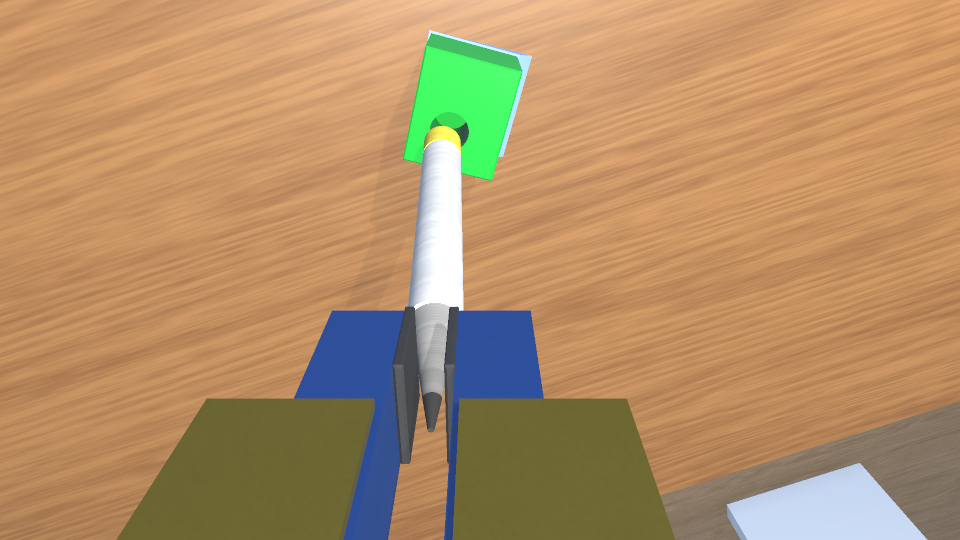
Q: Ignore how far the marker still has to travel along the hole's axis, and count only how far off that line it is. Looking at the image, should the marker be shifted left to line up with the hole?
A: No
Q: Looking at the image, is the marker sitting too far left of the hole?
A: Yes
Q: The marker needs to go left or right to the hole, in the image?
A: Right
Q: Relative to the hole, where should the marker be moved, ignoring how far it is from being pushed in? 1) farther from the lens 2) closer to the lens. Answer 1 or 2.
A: 2
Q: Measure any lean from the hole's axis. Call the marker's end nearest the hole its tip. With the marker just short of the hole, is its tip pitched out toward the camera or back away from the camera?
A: Out toward the camera
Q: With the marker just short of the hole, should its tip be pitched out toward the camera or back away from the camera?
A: Back away from the camera
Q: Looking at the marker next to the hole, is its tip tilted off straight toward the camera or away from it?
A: Its tip is tilted off toward the camera.
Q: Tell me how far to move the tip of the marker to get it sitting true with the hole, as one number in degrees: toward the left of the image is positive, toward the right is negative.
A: -3°
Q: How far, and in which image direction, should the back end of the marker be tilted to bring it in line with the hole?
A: 3° to the left
